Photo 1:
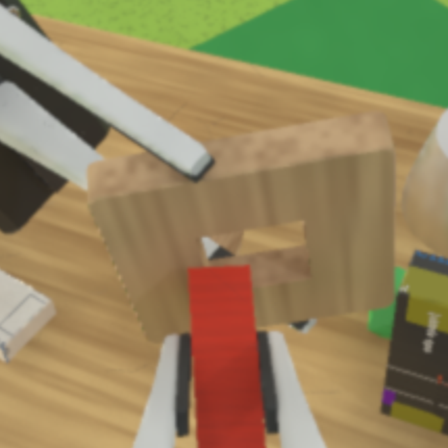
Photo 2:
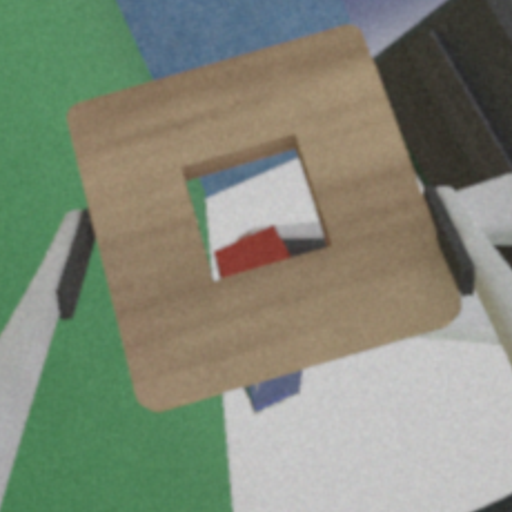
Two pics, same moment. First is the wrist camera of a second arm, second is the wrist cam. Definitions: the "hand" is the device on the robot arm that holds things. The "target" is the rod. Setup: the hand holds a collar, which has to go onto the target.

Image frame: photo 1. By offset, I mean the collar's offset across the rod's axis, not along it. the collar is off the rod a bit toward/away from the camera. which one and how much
toward, 2 mm
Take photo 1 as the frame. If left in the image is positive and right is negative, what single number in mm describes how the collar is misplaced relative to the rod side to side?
-6 mm
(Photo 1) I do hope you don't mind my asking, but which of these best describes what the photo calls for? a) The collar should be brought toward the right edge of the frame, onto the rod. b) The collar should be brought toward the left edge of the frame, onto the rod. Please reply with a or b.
b
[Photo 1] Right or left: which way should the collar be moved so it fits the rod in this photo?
left
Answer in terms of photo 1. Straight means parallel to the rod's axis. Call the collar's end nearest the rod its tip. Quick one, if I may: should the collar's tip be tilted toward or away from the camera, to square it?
Away
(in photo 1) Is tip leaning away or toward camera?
toward
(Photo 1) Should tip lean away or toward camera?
away
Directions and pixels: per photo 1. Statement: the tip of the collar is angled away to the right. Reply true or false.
true
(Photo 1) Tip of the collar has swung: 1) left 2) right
2
